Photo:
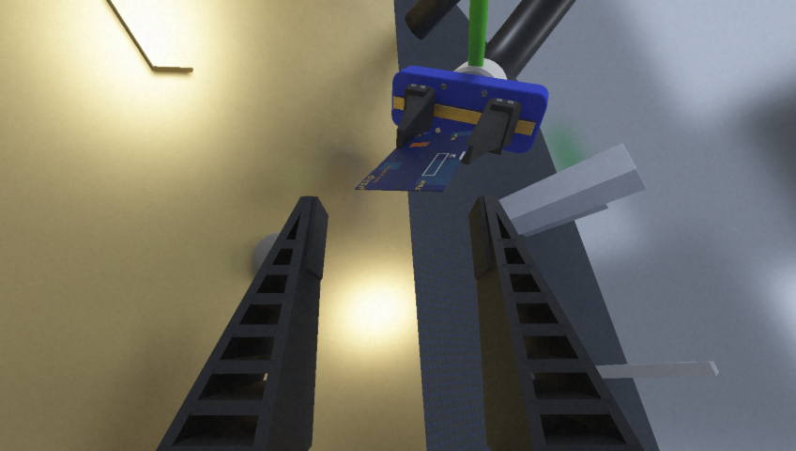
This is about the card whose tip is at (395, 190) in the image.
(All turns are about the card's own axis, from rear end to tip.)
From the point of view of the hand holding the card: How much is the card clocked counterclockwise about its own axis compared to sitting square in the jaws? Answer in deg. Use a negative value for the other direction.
-15.8

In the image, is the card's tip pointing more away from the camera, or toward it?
Toward

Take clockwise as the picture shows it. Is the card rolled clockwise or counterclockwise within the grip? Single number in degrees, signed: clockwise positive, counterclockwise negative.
-15.8
